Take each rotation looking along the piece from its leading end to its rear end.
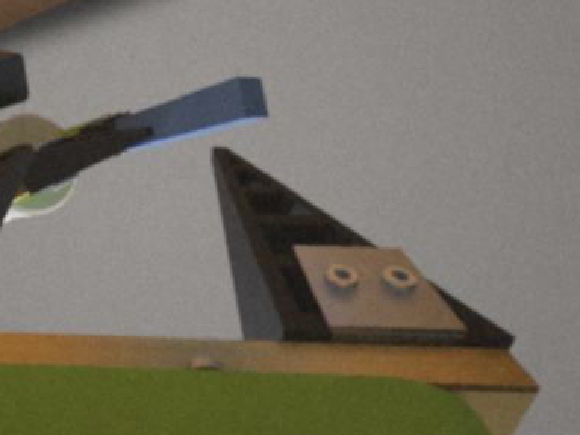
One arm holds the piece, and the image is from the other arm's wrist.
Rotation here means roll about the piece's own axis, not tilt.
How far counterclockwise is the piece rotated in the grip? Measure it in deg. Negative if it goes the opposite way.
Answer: -16

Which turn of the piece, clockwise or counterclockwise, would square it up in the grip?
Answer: counterclockwise

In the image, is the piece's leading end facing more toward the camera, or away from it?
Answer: toward
